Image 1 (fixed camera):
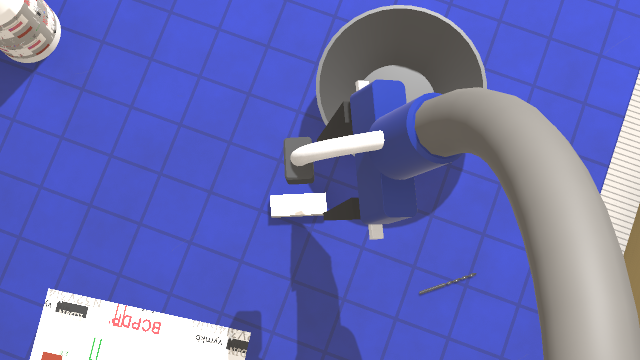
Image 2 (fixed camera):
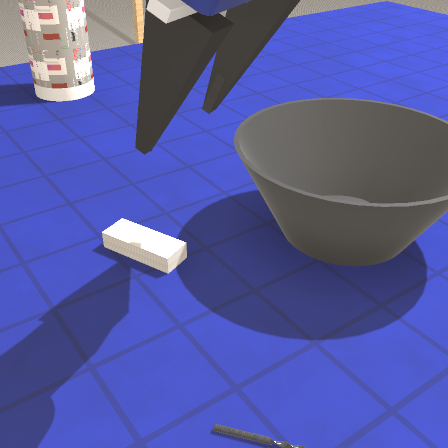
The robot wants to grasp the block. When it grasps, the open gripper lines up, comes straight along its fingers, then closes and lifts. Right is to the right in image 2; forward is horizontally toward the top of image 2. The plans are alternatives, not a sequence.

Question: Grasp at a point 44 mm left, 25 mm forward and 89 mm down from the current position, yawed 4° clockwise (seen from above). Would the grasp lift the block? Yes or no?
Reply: Yes

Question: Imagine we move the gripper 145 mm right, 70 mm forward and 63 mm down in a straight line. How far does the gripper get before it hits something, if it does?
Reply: About 67 mm

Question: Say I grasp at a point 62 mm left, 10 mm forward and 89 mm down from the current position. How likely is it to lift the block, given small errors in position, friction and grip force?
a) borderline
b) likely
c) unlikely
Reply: c

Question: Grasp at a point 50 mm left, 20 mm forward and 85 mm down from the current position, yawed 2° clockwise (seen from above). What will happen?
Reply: It's held firmly, and lifts cleanly.

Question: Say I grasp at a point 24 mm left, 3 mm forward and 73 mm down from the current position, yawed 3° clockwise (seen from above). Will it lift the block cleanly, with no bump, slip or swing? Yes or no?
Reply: No

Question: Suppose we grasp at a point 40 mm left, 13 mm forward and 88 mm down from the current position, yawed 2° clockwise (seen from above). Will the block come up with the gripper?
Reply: Yes.
